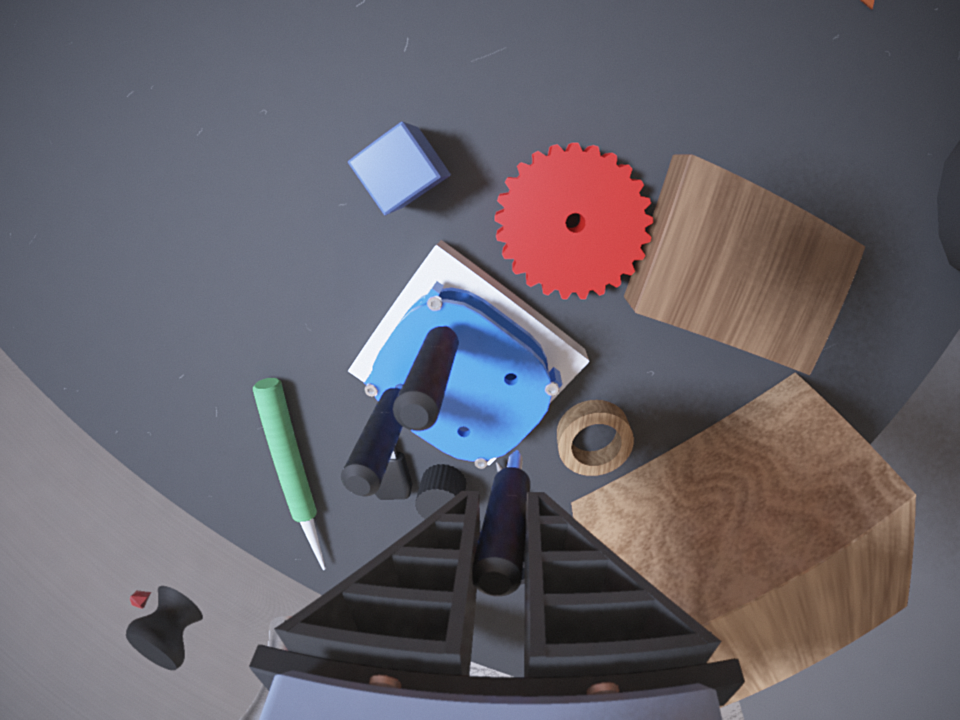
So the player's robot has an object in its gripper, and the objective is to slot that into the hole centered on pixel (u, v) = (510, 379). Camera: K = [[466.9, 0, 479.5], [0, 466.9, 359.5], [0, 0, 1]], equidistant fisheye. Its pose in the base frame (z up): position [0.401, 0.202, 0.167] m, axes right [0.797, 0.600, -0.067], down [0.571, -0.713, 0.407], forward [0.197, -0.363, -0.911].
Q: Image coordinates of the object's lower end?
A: [517, 451]
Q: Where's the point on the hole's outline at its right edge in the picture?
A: [518, 379]
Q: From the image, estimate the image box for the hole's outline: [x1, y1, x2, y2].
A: [503, 372, 518, 385]
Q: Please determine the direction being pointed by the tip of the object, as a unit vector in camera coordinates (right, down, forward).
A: [0.14, -0.22, 0.97]
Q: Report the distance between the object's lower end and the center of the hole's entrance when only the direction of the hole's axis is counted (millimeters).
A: 14.2 mm
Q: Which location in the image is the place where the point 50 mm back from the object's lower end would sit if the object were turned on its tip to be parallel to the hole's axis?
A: [516, 571]
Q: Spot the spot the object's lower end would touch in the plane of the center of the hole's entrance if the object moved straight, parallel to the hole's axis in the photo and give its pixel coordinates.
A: [517, 427]
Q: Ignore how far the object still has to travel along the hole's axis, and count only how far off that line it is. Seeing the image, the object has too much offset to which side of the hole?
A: The right
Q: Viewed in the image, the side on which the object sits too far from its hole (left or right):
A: Right
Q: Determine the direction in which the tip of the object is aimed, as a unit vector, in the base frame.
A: [0.18, -0.11, -0.98]
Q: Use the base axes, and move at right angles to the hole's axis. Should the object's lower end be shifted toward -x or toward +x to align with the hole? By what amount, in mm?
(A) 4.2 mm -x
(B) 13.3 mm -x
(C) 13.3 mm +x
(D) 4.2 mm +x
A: B
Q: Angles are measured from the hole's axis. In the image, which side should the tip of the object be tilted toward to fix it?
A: Left
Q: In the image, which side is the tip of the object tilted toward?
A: Right
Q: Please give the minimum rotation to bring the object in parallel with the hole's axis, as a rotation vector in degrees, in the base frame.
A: [7, 10, 0]
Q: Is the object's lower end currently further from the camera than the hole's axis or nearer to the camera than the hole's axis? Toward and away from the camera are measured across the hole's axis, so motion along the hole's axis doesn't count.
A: Further
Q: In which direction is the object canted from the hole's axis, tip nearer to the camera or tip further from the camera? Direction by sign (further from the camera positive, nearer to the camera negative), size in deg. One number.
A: 12
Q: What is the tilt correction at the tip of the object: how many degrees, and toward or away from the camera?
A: 12° toward the camera
